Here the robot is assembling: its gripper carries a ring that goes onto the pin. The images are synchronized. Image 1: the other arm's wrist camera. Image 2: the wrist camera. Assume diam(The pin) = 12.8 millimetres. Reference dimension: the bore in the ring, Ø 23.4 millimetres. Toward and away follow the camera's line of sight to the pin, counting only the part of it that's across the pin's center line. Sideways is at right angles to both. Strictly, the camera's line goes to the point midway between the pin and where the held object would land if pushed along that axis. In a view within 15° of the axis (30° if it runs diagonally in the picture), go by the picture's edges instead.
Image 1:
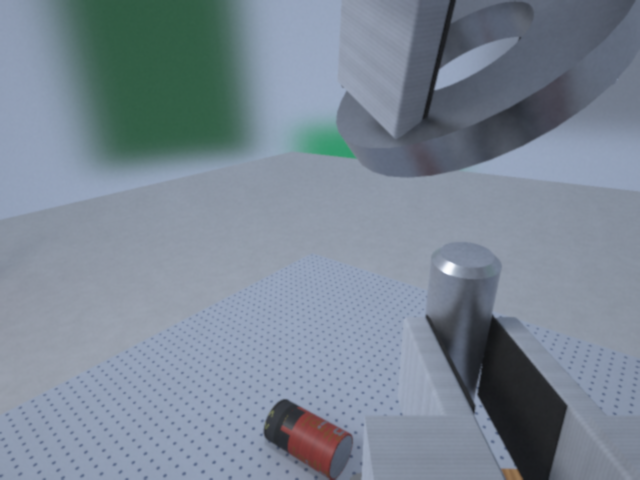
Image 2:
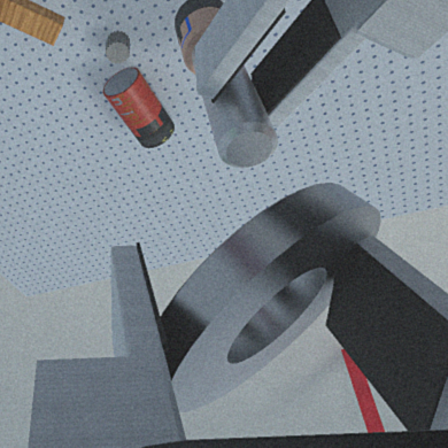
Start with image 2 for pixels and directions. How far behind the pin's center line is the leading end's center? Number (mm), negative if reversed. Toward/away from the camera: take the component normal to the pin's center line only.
7.3
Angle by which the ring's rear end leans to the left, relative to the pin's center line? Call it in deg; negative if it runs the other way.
-30.6
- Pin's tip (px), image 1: (466, 253)
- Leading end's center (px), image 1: (471, 80)
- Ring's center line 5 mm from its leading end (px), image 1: (461, 55)
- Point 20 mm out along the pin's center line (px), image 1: (482, 149)
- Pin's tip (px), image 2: (249, 150)
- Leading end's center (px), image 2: (249, 290)
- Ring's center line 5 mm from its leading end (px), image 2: (270, 310)
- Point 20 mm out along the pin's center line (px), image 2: (273, 215)
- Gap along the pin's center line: 29.7 mm
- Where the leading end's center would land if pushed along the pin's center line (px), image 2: (220, 183)
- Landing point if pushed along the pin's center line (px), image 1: (451, 228)
